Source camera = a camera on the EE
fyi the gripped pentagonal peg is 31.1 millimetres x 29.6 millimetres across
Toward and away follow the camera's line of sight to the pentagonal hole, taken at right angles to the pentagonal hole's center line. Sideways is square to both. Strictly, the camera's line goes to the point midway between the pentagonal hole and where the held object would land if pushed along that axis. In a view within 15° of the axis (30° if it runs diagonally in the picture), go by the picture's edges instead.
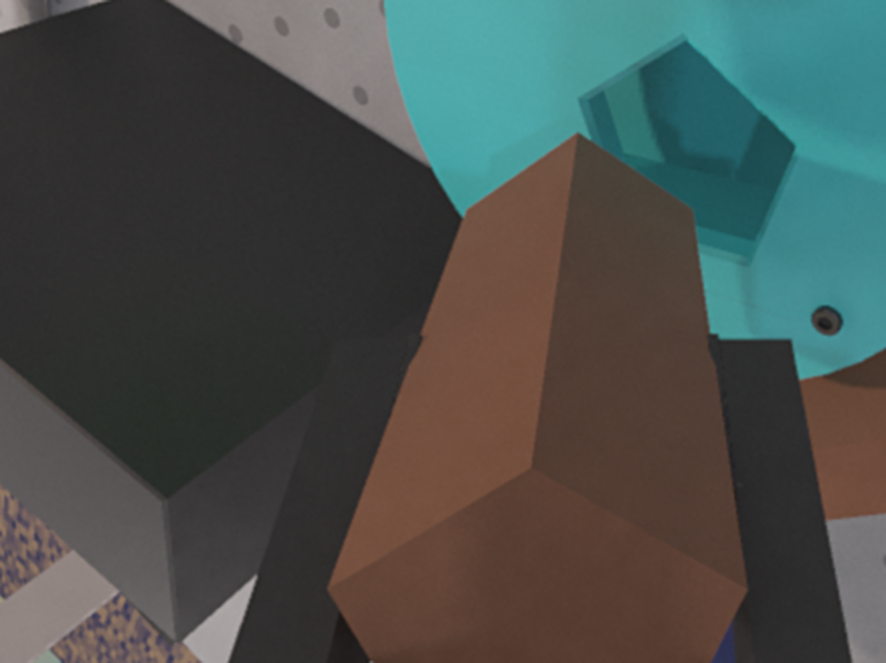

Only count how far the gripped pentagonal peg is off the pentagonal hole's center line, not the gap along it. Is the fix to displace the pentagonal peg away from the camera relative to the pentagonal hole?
No
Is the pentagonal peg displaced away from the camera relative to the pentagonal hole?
Yes
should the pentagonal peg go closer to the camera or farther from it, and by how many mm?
closer to the camera, 10.5 mm
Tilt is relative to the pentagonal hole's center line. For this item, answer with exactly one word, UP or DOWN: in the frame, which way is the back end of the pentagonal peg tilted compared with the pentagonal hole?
DOWN
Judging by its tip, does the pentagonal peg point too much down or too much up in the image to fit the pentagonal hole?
up
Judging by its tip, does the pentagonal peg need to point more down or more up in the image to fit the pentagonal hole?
down
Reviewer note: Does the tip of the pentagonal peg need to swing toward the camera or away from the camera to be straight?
The tip needs to swing 26° toward the camera.
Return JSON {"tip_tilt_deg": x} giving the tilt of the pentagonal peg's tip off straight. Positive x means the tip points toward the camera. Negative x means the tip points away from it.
{"tip_tilt_deg": -26}
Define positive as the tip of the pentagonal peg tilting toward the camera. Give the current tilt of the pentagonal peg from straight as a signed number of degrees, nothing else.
-26
